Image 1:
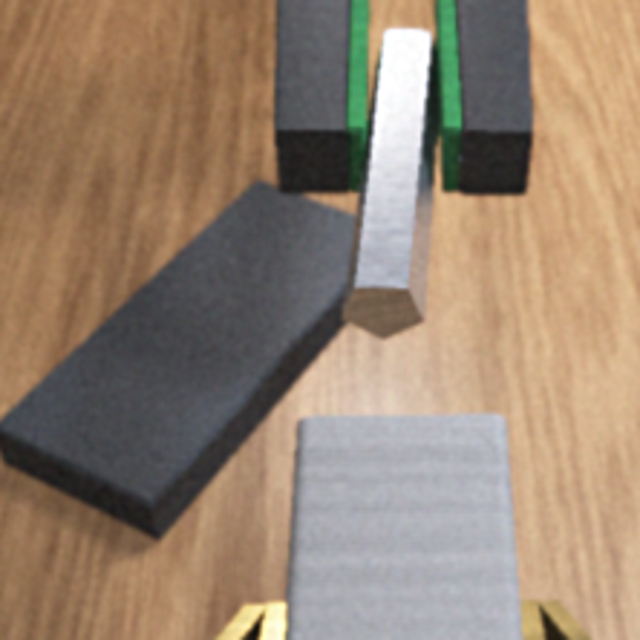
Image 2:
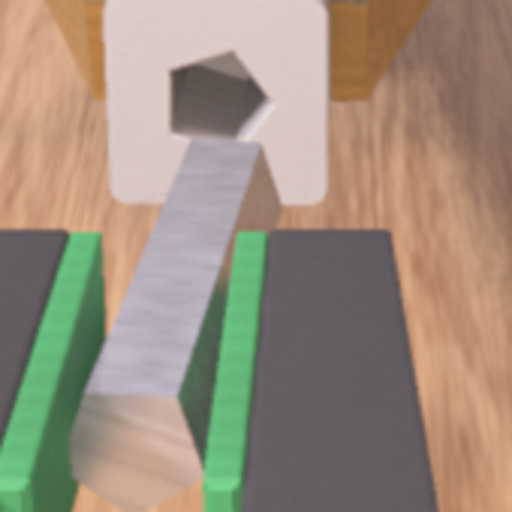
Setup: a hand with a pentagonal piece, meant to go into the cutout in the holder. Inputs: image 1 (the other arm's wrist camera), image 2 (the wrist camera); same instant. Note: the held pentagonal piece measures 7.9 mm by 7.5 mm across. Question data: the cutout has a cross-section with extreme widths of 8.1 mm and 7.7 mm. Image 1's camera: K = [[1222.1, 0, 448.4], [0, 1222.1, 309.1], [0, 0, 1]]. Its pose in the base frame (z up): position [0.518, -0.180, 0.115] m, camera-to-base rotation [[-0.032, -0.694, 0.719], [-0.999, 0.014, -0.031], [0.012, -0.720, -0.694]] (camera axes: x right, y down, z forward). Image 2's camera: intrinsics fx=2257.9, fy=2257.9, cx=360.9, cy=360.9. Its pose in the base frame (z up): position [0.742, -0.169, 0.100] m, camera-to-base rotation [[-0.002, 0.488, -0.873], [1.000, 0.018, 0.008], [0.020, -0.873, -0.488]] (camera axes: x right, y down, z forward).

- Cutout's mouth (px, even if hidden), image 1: x=402, y=472
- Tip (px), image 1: x=382, y=311
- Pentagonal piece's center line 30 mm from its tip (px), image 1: x=403, y=109
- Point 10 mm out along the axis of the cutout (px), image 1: x=401, y=379
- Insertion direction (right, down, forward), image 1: [0.03, 0.75, -0.66]
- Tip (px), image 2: x=226, y=186
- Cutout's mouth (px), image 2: x=216, y=103
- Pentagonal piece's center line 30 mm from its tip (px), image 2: x=159, y=372
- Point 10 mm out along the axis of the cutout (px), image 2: x=208, y=146
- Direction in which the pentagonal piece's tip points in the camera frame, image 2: [0.07, -0.42, 0.90]
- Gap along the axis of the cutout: 18.1 mm
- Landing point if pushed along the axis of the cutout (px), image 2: x=239, y=104
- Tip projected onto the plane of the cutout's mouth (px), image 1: x=381, y=473
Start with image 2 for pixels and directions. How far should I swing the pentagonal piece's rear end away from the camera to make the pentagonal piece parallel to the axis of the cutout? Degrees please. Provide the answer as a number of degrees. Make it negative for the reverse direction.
-1
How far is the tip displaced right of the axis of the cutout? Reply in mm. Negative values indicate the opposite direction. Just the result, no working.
1.7
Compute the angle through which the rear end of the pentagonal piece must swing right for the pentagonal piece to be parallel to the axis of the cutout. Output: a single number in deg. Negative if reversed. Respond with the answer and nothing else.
4
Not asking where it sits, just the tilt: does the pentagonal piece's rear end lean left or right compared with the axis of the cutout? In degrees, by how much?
Left, 4 degrees
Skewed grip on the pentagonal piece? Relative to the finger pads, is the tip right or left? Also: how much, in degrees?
Right, 4 degrees
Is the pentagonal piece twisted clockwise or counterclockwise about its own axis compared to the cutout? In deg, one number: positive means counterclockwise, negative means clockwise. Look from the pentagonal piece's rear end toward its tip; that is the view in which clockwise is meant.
-19
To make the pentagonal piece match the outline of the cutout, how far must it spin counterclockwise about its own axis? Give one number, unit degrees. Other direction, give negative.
19
